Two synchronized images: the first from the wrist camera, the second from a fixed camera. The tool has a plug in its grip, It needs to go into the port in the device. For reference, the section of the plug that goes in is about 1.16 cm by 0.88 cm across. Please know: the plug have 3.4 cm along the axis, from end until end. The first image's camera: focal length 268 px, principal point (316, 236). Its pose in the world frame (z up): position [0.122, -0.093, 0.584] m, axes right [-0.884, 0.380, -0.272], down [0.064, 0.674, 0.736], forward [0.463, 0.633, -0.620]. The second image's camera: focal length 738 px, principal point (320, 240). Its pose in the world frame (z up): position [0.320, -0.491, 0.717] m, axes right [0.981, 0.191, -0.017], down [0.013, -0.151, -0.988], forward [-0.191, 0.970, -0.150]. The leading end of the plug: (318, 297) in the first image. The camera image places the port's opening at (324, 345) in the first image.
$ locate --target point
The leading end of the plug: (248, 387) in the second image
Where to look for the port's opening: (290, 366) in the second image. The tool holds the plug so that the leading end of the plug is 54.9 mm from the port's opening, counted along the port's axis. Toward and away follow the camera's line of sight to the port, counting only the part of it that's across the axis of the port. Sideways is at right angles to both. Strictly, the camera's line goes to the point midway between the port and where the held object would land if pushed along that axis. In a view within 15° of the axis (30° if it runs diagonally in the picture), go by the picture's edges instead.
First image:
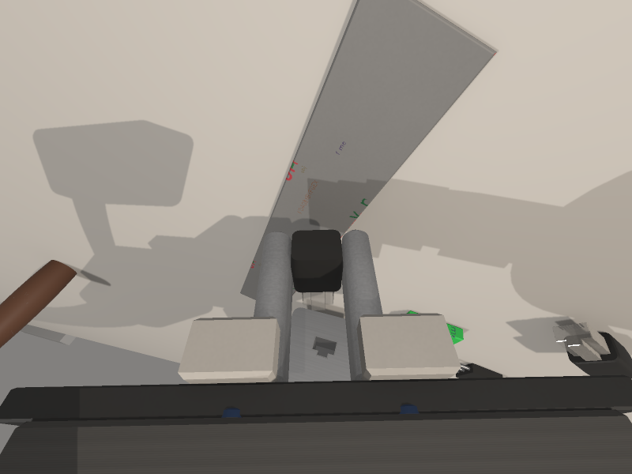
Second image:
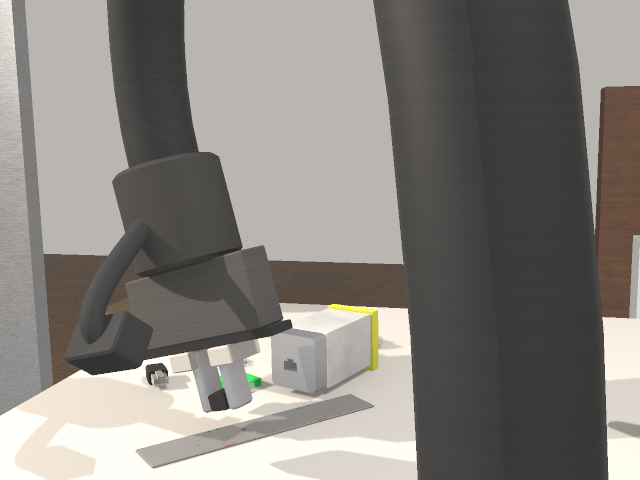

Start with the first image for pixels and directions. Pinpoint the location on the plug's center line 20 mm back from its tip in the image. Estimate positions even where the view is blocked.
(317, 269)
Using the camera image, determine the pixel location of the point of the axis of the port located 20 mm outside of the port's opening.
(325, 331)
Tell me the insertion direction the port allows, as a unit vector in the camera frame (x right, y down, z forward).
[0.02, 0.65, 0.76]
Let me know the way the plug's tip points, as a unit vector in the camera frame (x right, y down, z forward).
[0.02, 0.65, 0.76]
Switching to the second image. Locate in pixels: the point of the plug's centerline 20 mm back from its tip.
(230, 396)
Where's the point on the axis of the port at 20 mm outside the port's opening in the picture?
(274, 373)
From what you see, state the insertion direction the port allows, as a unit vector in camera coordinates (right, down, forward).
[0.55, -0.13, 0.82]
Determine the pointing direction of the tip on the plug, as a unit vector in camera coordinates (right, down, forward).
[0.55, -0.13, 0.83]
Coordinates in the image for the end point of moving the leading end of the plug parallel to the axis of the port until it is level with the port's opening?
(293, 366)
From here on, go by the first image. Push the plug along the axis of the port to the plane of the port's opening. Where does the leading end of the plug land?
(319, 344)
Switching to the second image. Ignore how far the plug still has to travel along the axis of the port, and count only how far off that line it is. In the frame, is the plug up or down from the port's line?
It's down from the line in the frame.
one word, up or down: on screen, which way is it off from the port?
down
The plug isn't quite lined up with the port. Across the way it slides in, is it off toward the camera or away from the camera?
toward
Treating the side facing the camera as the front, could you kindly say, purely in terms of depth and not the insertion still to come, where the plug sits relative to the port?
In front of it
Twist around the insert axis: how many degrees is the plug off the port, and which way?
17°, counterclockwise
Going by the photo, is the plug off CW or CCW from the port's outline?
It's off 17° CCW.
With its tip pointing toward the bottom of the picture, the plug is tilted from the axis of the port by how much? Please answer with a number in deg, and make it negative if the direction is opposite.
0
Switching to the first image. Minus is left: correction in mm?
3.1 mm
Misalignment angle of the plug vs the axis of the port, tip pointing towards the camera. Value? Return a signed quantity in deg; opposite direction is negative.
0
